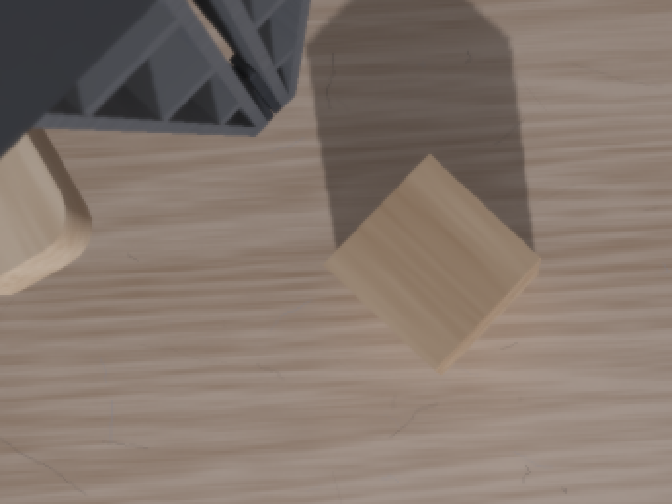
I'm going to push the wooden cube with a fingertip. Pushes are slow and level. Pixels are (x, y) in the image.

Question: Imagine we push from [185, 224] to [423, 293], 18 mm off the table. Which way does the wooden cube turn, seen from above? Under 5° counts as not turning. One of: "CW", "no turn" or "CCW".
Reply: CCW
